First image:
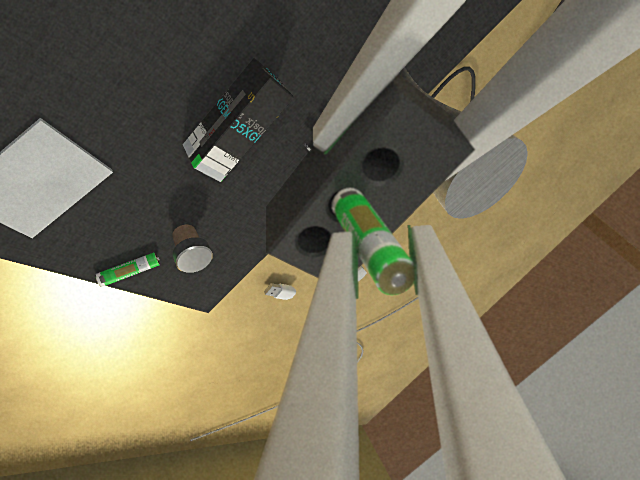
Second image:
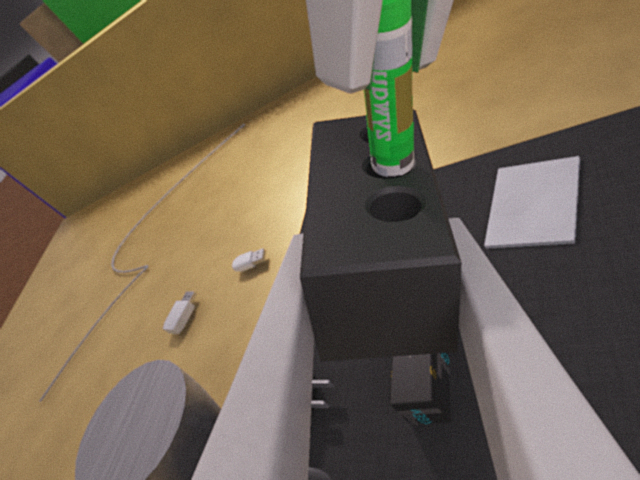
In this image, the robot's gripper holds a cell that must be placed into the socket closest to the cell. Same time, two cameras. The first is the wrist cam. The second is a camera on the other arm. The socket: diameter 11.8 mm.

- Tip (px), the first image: x=348, y=203
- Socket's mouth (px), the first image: x=346, y=206
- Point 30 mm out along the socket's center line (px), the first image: x=361, y=267
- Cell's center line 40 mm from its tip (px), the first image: x=391, y=269
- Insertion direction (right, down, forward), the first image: [-0.09, -0.61, 0.78]
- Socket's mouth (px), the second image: x=388, y=163
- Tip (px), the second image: x=392, y=163
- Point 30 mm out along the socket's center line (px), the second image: x=380, y=43
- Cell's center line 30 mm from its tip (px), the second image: x=385, y=53
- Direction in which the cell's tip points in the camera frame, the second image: [0.17, 0.62, 0.77]
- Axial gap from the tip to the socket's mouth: 1.1 mm
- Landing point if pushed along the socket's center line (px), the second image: x=392, y=166
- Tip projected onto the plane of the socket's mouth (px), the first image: x=347, y=201
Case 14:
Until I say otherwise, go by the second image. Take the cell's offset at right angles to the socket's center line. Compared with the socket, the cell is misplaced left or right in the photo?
Right
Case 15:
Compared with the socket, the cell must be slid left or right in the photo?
Left
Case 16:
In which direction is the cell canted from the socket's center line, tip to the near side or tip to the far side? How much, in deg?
Far side, 12 deg
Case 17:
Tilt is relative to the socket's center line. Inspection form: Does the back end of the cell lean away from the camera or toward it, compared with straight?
The back end leans 12° toward the camera.
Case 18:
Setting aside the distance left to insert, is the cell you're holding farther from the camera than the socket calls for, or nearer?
Nearer
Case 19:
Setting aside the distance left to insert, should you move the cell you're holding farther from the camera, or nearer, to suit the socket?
Farther
